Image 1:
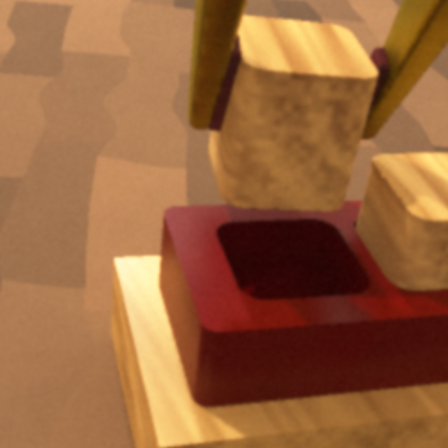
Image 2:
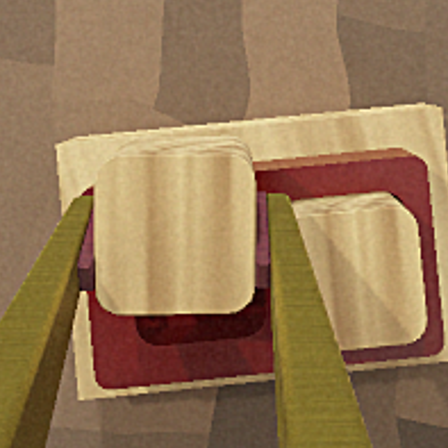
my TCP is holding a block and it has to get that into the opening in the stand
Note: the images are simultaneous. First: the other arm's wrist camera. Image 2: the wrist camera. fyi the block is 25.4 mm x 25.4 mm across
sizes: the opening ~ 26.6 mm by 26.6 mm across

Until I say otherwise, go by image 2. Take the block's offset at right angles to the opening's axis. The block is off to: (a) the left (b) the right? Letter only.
a
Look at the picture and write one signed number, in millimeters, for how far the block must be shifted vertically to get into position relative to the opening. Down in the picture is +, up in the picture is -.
+16 mm
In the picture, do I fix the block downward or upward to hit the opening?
Fix it downward in the picture.
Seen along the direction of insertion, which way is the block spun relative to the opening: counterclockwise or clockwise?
It's spun clockwise.
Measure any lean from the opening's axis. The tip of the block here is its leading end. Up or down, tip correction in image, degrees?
Down 2°
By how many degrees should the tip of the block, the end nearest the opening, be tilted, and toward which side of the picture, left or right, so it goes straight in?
2° to the right
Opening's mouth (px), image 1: x=291, y=256
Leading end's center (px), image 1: x=274, y=176
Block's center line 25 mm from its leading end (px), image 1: x=297, y=62
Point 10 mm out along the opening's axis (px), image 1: x=299, y=213
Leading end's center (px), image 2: x=185, y=201
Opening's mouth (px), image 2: x=197, y=276
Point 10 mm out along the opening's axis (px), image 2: x=193, y=288
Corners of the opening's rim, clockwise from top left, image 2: x=125, y=217, x=256, y=203, x=268, y=335, x=137, y=348
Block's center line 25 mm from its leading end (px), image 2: x=176, y=230
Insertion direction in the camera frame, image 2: [-0.03, 0.02, 1.00]
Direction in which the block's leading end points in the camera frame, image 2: [-0.05, 0.00, 1.00]
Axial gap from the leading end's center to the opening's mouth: 9 mm
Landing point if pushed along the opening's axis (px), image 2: x=189, y=195
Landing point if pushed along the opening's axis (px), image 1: x=268, y=212
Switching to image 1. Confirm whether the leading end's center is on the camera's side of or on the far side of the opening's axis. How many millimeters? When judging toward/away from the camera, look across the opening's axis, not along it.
Far side, 15 mm
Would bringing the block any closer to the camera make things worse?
No
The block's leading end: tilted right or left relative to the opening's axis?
Left
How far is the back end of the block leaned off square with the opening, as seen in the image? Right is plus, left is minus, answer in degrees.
2°
